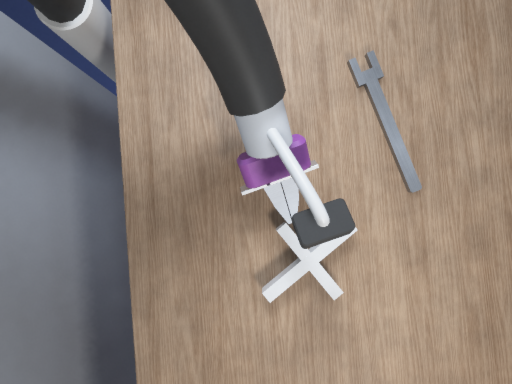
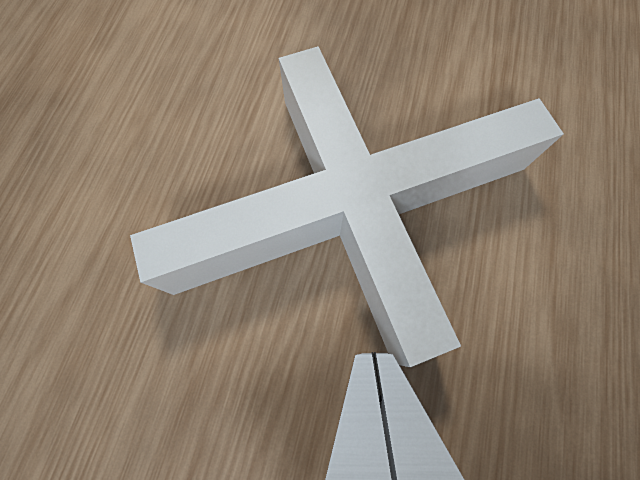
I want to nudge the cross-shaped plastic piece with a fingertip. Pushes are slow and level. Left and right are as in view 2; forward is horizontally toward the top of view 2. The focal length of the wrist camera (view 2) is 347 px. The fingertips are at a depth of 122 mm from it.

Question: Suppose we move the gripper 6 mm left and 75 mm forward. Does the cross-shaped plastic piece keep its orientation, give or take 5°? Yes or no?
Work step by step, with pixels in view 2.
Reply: The push goes from (372, 359) to (349, 169).
In view 2, it goes mostly up.
The center of mass is at (353, 198).
The push's line passes through the center of mass.
Pushing up, through the center of mass, slides it with almost no turn.
Answer: Yes

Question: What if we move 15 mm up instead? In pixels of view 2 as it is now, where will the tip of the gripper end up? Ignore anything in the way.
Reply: (379, 360)

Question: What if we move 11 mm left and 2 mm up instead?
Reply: (342, 359)

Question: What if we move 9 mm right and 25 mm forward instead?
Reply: (394, 289)

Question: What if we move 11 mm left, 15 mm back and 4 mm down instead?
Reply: (341, 404)

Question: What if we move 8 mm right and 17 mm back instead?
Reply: (400, 412)
